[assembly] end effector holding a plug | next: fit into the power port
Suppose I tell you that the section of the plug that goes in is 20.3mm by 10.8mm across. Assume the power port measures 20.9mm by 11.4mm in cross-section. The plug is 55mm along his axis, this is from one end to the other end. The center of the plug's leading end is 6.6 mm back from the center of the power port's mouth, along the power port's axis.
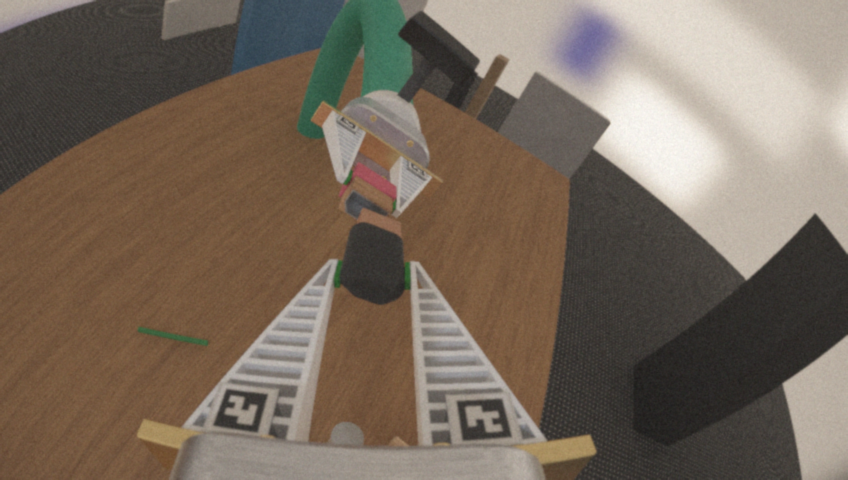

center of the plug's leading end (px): (377, 224)
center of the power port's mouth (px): (364, 210)
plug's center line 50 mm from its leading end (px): (371, 284)
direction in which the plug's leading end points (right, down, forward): [-0.06, -0.49, 0.87]
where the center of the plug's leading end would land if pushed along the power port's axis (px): (378, 218)
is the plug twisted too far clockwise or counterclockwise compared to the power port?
counterclockwise
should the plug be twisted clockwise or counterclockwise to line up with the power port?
clockwise
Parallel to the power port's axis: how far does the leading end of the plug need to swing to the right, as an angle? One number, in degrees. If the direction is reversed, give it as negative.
0
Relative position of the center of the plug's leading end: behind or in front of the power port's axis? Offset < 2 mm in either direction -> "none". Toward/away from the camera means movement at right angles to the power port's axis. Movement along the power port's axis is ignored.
behind
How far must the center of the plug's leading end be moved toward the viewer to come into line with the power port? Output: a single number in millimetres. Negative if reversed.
+3.0
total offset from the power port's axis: 8.1 mm
